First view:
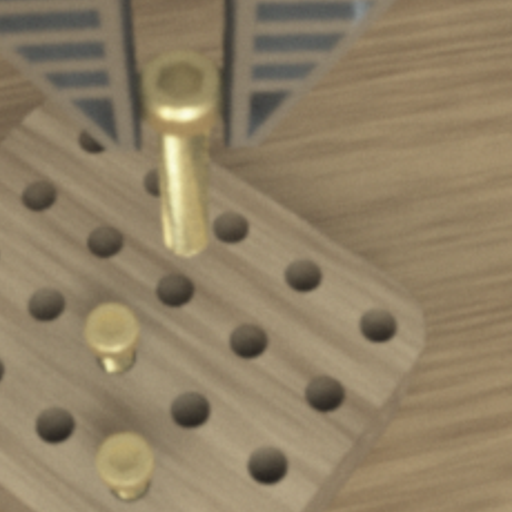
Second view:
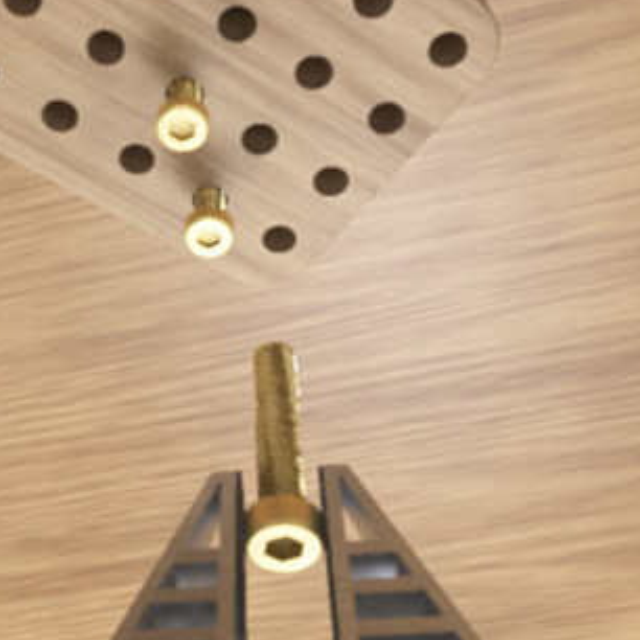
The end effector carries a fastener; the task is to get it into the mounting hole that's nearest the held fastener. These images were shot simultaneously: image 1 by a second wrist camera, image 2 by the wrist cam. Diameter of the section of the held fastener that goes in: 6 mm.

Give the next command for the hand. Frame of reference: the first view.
It's lined up and straight, so guide it straight in.

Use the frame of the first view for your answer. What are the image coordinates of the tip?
(186, 236)

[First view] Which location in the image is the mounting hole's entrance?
(190, 410)

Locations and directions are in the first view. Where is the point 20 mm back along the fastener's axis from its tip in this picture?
(183, 147)

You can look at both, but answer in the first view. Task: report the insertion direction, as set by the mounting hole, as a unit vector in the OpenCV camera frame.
[0.03, 0.48, 0.88]

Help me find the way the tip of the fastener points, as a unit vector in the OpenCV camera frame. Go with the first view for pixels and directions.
[0.03, 0.48, 0.88]

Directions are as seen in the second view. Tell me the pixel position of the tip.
(273, 355)

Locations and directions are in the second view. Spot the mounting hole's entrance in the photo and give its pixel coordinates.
(259, 139)

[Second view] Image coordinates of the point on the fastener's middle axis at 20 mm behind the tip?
(279, 465)

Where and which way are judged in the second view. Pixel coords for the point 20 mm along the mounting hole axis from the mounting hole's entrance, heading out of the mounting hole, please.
(262, 199)

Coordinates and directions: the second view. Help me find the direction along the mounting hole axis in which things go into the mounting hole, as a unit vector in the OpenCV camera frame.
[0.03, -0.58, 0.81]

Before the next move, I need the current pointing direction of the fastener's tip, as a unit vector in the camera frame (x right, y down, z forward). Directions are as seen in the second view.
[0.03, -0.58, 0.82]

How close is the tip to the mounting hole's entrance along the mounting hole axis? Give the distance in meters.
0.0593 m

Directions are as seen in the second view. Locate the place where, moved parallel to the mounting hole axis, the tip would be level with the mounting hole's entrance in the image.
(262, 138)

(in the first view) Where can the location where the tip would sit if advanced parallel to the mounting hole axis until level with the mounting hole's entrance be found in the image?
(193, 409)
